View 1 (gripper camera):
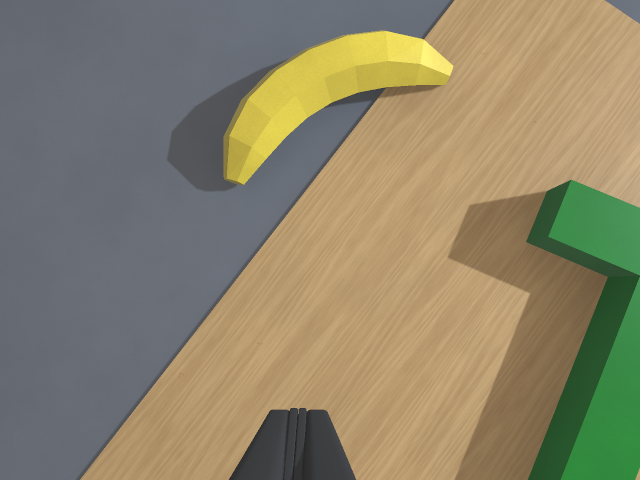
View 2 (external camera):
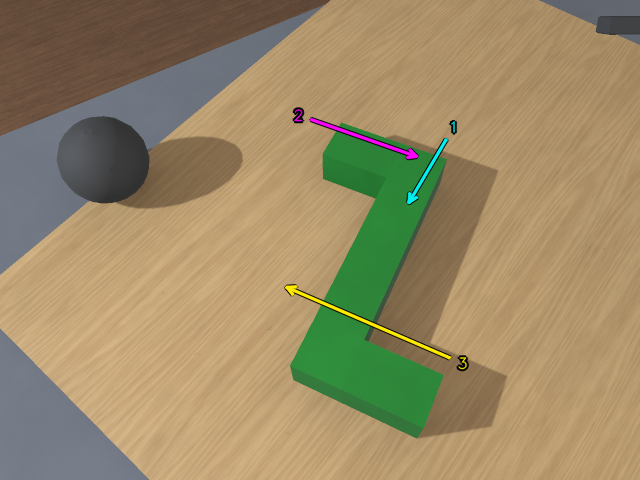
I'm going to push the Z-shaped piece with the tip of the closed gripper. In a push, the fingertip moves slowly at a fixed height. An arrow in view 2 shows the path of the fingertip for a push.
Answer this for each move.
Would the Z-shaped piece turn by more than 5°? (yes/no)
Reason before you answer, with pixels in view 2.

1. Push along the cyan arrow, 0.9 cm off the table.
Center of mass: [374, 262]
Path: [445, 139] to [409, 202]
Looking along the push, its line passes 0.2 cm right of the center of mass.
That leaves almost no lever to turn it.
Answer: no
